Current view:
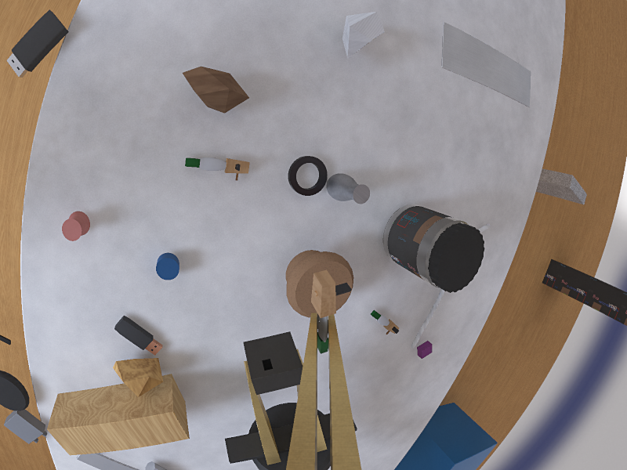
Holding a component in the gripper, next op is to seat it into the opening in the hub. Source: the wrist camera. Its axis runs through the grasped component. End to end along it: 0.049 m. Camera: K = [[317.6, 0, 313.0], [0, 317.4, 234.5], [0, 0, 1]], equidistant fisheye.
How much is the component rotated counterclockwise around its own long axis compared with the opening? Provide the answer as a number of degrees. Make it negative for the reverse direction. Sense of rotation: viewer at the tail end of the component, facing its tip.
+5

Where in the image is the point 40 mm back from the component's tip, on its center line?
x=323, y=293

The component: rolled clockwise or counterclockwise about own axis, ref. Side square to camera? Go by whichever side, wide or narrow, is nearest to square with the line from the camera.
counterclockwise

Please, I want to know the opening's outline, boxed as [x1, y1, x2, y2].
[261, 358, 273, 370]

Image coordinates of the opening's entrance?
x=267, y=364

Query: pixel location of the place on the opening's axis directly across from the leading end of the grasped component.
x=266, y=361

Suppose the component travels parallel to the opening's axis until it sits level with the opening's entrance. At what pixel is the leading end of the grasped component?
x=321, y=351

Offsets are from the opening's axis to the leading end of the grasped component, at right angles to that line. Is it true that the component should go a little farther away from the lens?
No

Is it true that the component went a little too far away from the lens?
Yes

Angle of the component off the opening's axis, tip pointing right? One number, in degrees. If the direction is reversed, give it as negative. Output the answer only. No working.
-2

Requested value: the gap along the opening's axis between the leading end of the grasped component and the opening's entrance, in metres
0.0027 m

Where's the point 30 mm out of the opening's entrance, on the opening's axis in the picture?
x=258, y=326

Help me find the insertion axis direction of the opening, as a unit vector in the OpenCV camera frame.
[0.03, 0.84, 0.54]

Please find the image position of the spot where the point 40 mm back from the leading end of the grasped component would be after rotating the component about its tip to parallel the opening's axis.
x=320, y=292

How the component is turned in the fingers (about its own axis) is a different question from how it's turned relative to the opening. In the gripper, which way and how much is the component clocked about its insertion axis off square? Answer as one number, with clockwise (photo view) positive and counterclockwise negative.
-23°

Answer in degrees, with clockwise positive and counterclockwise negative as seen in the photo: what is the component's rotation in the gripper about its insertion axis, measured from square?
-23°
